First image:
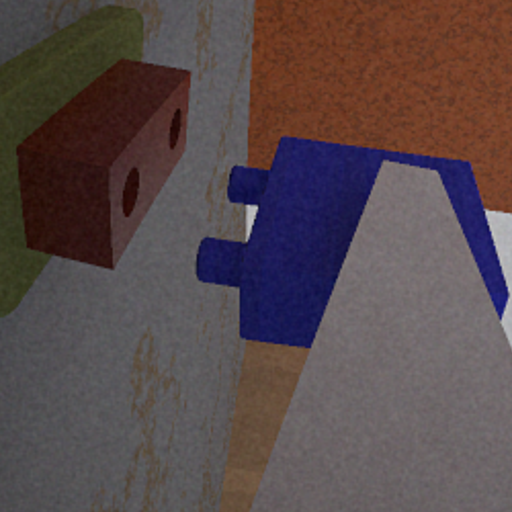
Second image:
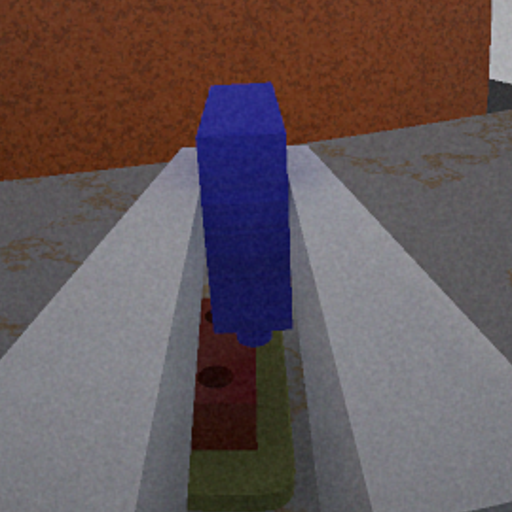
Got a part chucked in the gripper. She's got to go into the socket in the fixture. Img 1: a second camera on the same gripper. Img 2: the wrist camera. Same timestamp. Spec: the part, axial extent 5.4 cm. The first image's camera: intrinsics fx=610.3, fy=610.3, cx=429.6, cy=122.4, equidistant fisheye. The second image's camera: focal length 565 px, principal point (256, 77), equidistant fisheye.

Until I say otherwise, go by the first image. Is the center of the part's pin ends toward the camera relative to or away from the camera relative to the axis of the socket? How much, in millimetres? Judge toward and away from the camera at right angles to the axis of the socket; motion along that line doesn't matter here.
3.4 mm away
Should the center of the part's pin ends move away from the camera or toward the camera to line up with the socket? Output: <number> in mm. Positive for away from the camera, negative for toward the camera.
-3.4
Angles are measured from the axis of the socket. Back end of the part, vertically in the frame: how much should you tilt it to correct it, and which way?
2°, down
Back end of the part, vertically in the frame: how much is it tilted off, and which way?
2°, up
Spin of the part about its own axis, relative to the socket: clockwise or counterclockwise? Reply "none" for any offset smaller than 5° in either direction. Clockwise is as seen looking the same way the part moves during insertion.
none
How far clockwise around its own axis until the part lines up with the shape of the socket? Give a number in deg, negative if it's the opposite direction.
1
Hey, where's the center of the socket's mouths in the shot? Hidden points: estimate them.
(155, 157)
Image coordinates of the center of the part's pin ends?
(216, 217)
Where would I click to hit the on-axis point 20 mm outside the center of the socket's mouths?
(250, 175)
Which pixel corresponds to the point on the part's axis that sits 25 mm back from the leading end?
(338, 234)
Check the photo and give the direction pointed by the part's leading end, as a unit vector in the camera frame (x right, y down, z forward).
[-0.98, -0.14, -0.15]
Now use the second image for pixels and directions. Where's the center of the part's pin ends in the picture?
(253, 306)
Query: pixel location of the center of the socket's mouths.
(218, 344)
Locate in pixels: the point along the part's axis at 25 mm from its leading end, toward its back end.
(247, 221)
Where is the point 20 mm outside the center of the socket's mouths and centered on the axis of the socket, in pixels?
(214, 284)
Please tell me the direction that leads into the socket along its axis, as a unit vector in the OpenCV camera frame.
[0.01, 0.98, 0.18]
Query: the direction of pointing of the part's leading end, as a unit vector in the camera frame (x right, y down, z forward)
[0.05, 0.98, 0.18]
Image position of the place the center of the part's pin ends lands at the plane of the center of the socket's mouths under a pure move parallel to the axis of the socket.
(254, 348)
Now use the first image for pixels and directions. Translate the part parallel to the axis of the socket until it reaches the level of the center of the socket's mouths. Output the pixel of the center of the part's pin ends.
(151, 204)
